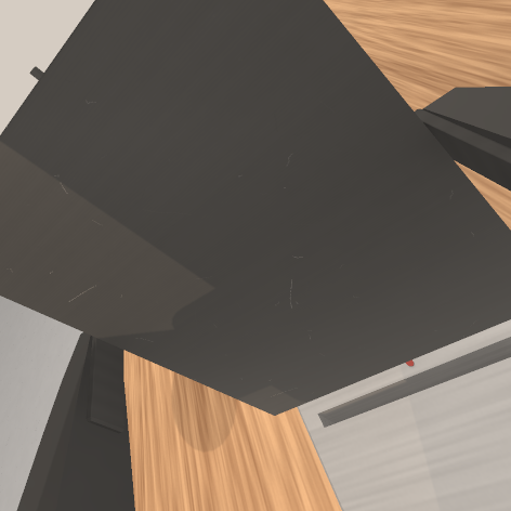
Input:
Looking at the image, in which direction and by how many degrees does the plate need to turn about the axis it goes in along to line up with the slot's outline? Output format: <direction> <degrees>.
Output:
counterclockwise 2

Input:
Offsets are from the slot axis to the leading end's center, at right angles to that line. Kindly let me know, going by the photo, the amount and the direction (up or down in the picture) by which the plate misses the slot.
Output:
Down, 7 mm

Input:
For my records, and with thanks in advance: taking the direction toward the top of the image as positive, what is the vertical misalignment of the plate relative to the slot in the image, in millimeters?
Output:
-7 mm

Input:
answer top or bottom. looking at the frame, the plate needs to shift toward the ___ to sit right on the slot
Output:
top

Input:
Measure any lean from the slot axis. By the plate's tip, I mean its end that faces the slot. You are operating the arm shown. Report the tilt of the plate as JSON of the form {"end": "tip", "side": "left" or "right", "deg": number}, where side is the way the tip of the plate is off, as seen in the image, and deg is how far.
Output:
{"end": "tip", "side": "right", "deg": 4}

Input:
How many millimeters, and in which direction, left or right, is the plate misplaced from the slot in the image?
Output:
1 mm, right

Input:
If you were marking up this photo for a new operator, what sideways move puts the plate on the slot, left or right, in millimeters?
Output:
Left, 1 mm

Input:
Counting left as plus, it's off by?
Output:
-1 mm
